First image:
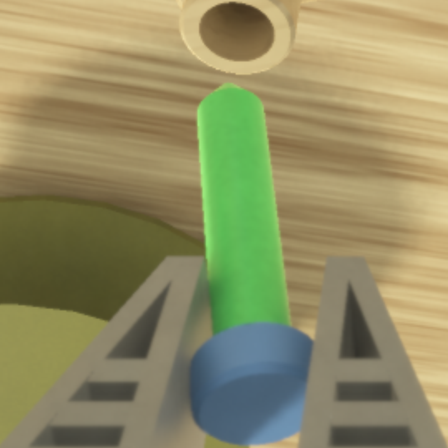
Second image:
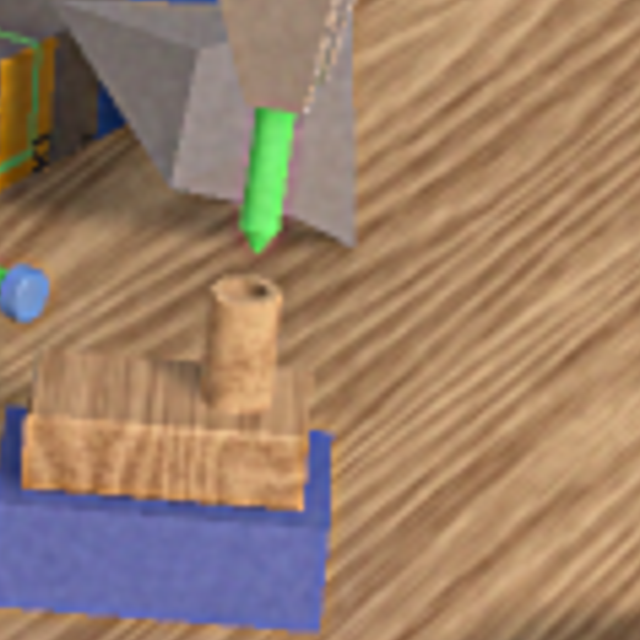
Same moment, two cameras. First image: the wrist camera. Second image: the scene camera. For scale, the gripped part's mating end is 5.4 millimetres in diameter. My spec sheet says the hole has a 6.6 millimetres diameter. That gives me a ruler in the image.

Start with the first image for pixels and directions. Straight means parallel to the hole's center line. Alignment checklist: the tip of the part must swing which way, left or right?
right
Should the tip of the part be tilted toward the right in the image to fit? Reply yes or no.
yes
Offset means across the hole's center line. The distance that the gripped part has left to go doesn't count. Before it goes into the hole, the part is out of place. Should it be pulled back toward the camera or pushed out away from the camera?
Pulled back
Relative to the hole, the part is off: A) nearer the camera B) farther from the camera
B
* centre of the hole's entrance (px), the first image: (237, 32)
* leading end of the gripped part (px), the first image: (228, 87)
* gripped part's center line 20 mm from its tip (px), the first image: (245, 264)
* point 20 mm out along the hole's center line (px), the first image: (202, 194)
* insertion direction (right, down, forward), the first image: [0.00, -0.65, 0.76]
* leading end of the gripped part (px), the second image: (255, 250)
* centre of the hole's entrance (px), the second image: (245, 289)
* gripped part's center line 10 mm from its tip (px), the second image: (265, 181)
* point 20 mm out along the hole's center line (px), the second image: (256, 159)
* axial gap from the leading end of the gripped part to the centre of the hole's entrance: 6 mm
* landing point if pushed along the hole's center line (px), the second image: (252, 291)
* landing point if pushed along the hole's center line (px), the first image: (237, 41)
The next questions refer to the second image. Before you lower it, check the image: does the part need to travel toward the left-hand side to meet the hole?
Yes
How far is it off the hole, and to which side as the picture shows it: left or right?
1 mm to the right
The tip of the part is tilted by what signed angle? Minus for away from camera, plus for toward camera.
+11°
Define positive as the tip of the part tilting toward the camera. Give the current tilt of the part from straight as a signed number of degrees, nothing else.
11
